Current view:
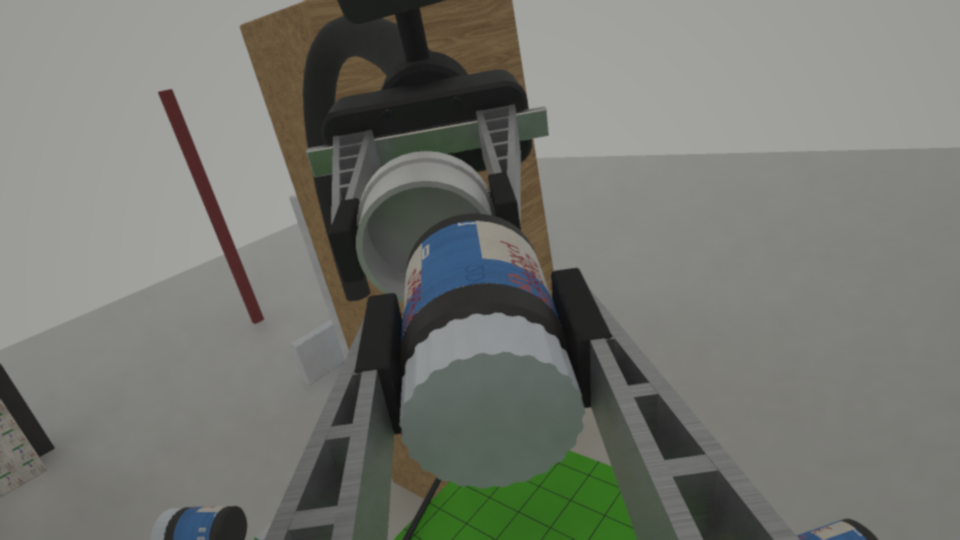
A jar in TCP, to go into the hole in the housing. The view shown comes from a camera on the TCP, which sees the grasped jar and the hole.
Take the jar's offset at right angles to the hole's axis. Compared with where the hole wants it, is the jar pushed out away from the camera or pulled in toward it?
Pulled in
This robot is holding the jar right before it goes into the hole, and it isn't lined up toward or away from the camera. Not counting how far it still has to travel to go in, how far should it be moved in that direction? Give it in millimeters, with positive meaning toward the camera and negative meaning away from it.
-1.5 mm
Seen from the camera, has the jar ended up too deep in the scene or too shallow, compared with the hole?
Too shallow
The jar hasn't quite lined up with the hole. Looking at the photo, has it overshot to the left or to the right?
It has overshot to the right.
